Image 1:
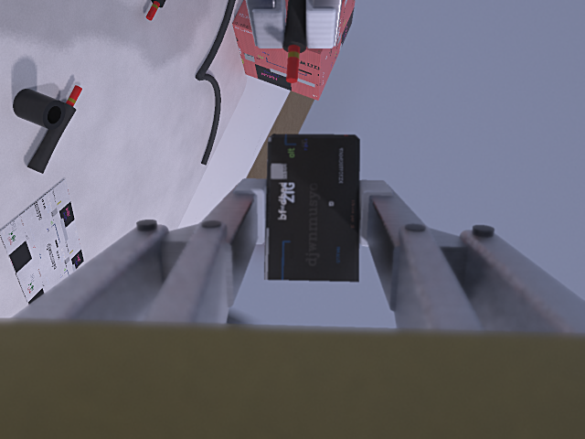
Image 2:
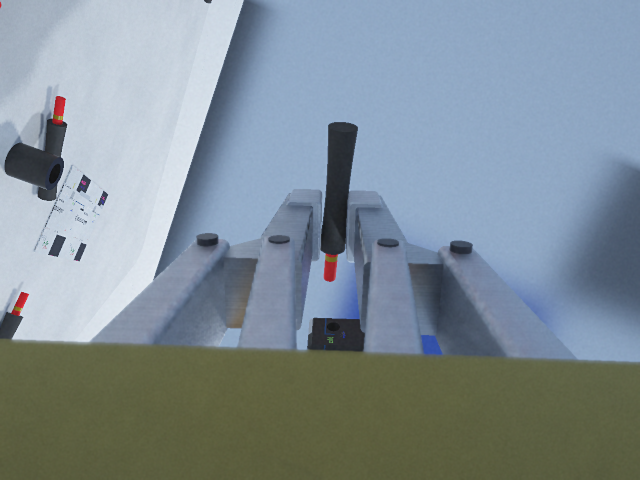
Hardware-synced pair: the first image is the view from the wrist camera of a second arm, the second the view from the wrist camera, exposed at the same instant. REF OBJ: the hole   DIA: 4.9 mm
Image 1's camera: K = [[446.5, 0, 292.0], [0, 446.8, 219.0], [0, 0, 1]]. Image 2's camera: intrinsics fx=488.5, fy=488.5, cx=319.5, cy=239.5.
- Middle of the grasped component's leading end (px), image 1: (291, 80)
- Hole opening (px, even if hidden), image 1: (295, 141)
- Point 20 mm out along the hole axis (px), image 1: (296, 88)
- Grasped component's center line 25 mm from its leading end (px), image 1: (296, 17)
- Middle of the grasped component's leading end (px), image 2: (329, 278)
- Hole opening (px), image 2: (333, 326)
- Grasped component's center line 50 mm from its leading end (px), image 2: (341, 143)
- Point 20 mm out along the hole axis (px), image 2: (334, 284)
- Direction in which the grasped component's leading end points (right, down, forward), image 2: [-0.06, 0.85, 0.53]
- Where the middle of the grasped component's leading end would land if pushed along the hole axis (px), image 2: (328, 326)
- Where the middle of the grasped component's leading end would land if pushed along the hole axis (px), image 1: (290, 141)

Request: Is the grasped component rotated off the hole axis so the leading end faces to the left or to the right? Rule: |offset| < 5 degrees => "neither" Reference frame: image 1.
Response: neither

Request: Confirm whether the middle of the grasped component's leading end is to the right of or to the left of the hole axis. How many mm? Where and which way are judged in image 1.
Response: Left, 2 mm
